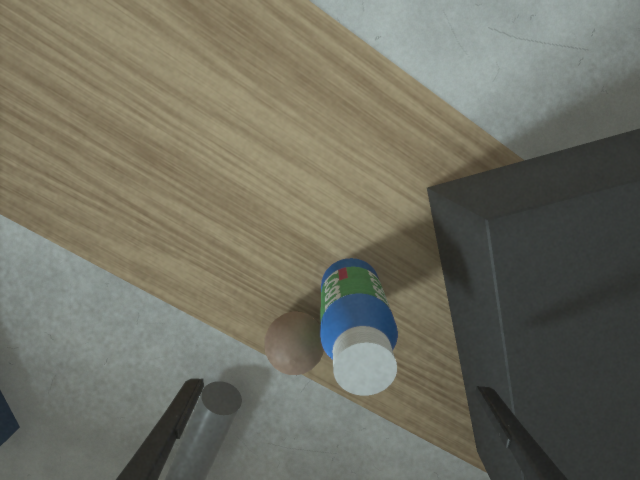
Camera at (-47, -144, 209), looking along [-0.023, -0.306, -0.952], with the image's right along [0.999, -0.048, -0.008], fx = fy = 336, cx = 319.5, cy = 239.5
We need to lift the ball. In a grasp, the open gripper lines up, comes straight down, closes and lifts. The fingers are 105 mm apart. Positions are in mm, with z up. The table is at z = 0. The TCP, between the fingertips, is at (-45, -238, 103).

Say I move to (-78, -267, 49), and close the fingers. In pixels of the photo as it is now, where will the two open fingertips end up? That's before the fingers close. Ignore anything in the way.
(185, 359) and (370, 364)

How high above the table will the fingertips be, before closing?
49 mm

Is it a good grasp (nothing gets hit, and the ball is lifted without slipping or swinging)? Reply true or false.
false

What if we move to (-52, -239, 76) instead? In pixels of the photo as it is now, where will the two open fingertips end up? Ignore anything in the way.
(208, 342) and (434, 348)
